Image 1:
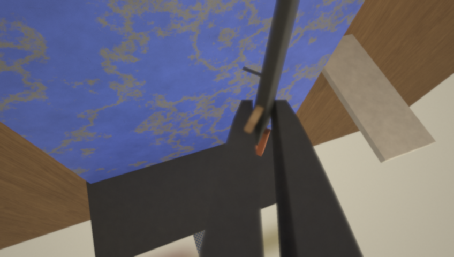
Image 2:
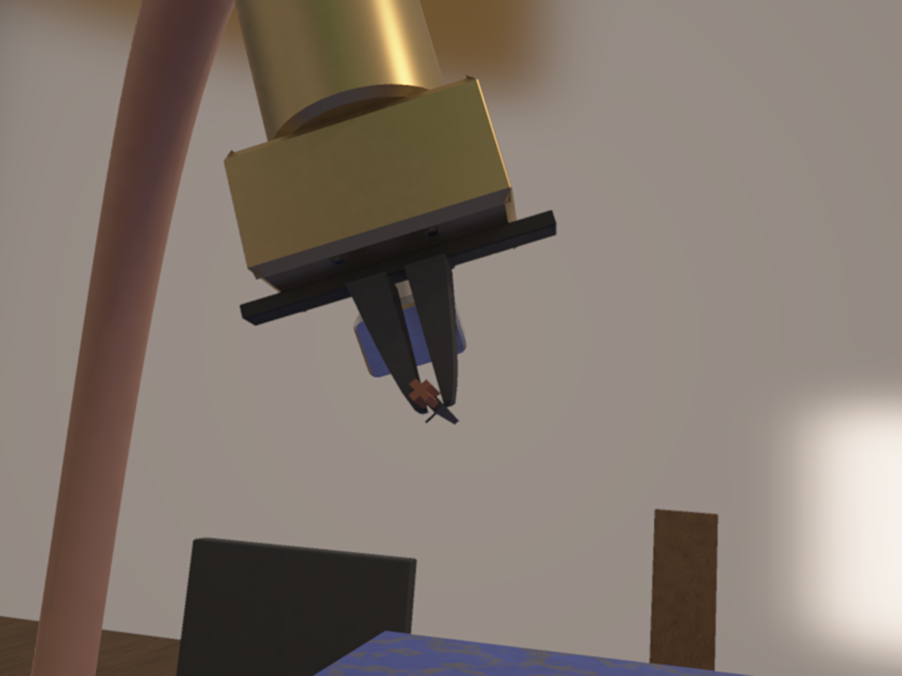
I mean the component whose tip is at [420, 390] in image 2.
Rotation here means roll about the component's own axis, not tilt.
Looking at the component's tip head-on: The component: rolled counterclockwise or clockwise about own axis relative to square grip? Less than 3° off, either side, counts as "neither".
counterclockwise
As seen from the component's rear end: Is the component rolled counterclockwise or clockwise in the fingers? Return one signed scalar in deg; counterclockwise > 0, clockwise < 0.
-27
